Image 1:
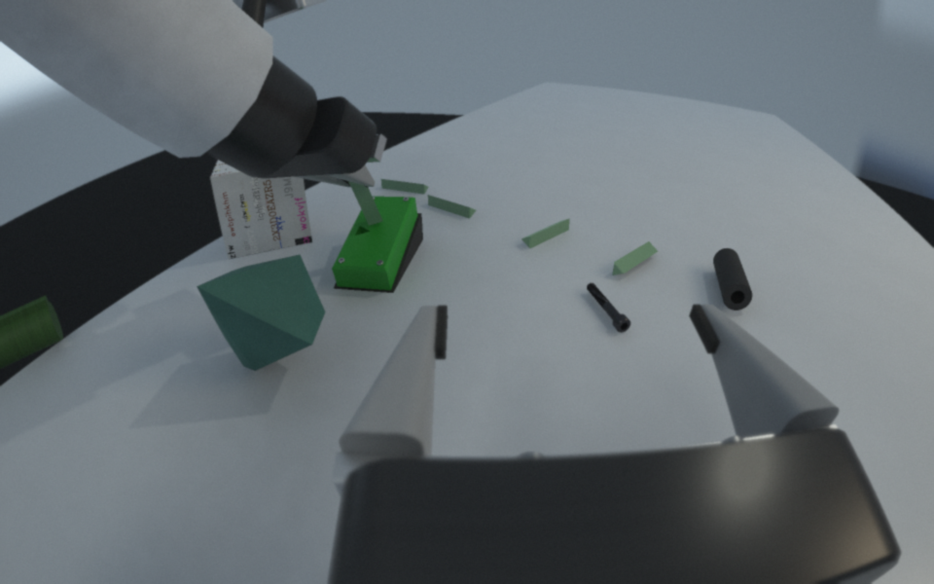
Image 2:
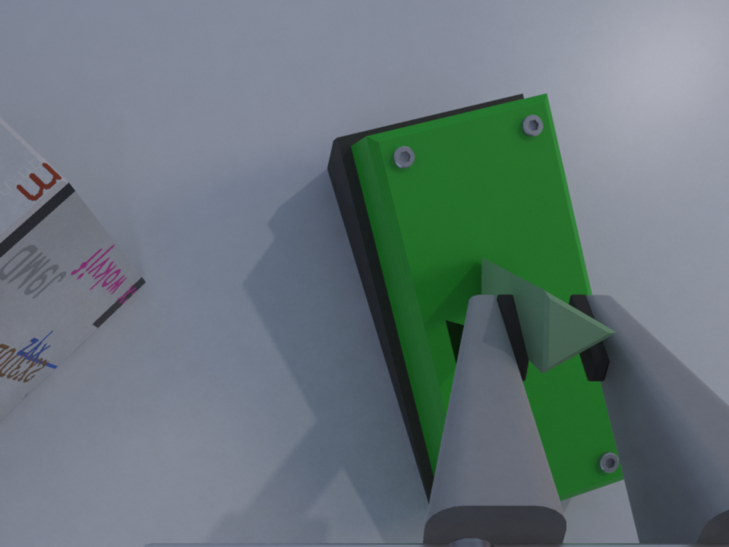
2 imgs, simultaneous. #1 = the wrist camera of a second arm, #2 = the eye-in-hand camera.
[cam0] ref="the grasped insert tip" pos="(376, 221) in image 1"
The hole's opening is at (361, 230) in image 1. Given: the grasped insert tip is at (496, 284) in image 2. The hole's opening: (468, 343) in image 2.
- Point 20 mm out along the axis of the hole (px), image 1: (355, 206)
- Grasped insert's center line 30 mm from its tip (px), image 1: (360, 185)
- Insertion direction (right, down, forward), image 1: [0.05, 0.70, 0.72]
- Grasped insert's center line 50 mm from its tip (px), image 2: (565, 330)
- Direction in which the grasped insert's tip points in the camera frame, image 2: [0.00, -0.10, 0.99]
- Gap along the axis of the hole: 1 mm
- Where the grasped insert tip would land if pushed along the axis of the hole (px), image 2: (495, 284)
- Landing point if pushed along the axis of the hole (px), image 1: (376, 222)

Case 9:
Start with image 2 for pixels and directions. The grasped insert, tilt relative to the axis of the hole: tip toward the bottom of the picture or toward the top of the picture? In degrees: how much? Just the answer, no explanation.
Up, 6.1 degrees

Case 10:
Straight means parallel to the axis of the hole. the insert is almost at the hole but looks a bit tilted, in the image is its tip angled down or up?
its tip is angled up.

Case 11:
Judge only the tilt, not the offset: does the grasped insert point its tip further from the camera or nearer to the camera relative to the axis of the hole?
Further

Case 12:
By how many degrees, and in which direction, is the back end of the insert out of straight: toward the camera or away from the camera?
9.9°, toward the camera

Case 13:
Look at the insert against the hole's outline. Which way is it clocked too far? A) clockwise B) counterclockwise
A

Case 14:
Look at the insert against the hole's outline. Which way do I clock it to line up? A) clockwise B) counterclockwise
B

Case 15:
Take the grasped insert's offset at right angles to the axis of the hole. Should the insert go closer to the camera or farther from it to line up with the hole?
Closer

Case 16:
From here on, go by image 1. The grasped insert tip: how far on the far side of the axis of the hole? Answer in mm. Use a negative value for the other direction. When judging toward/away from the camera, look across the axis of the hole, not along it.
5

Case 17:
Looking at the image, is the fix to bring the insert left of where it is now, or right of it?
The fix is to bring it left.

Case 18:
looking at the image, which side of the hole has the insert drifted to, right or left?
right
